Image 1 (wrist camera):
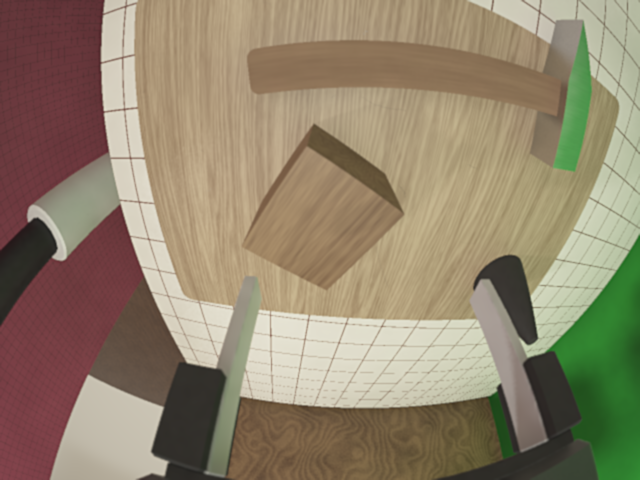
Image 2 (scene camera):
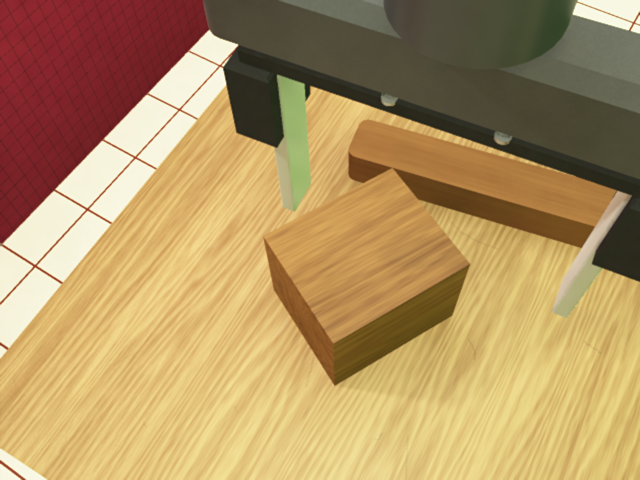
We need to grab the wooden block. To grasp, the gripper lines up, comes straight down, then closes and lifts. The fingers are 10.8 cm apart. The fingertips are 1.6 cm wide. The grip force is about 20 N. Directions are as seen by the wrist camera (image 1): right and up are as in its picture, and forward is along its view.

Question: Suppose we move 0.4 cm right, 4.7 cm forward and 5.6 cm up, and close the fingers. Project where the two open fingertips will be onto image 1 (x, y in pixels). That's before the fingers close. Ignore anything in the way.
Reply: (282, 187) and (441, 195)

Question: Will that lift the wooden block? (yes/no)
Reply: no

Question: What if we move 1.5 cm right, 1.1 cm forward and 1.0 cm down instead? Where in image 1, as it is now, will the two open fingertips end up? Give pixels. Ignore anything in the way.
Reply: (293, 304) and (482, 302)

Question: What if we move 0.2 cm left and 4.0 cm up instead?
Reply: (254, 202) and (471, 212)

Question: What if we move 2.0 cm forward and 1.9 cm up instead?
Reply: (267, 245) and (457, 251)

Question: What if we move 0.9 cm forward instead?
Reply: (263, 284) and (465, 287)
